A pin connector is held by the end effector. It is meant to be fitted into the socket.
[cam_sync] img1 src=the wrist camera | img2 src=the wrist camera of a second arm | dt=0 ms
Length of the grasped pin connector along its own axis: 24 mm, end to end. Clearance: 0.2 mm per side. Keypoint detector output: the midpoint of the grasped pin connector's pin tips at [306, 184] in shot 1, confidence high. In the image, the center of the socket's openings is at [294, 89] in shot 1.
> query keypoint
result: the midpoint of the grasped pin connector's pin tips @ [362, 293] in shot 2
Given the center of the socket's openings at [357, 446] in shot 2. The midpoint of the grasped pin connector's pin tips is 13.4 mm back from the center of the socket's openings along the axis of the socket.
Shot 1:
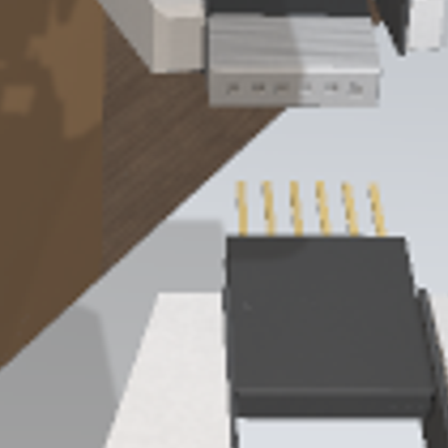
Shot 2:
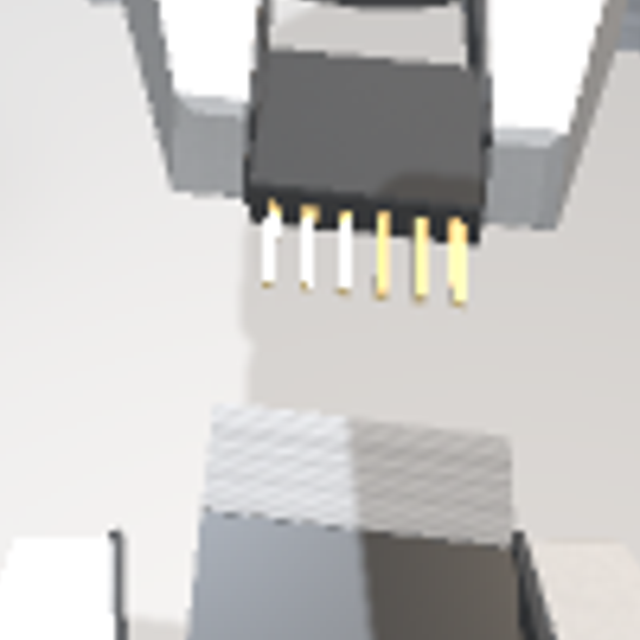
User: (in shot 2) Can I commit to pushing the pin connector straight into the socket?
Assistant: Yes. It's lined up and straight, so slide it straight in.

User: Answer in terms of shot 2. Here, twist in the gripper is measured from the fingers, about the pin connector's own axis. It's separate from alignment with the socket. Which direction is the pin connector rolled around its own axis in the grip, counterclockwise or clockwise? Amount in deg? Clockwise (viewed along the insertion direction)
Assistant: 0°
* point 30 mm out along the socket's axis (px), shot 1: [324, 327]
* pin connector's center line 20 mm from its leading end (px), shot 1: [328, 361]
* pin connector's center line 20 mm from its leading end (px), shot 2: [367, 108]
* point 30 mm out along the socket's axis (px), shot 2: [367, 137]
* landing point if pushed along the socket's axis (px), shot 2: [357, 446]
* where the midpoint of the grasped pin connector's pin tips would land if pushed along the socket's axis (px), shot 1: [294, 89]

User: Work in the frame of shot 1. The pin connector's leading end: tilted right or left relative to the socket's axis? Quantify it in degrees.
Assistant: 0°
